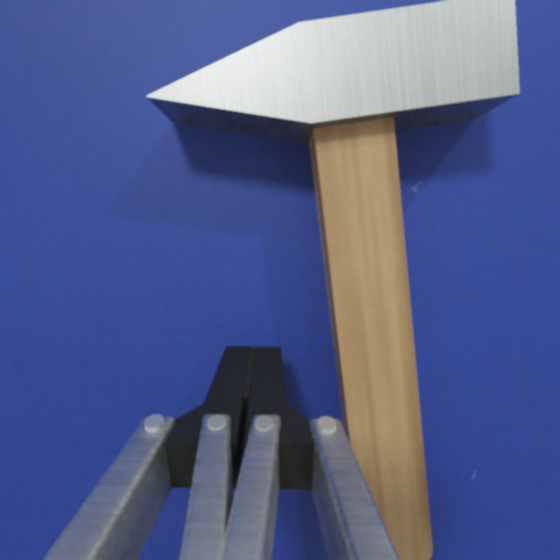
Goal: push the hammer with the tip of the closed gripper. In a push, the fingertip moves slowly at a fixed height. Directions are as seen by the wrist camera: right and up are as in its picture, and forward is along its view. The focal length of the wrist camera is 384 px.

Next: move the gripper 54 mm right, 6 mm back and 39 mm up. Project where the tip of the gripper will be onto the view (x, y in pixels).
(416, 251)

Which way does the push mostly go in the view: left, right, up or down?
right

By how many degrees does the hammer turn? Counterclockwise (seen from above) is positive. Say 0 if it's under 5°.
34

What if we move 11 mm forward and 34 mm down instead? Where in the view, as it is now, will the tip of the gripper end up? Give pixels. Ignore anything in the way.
(255, 449)
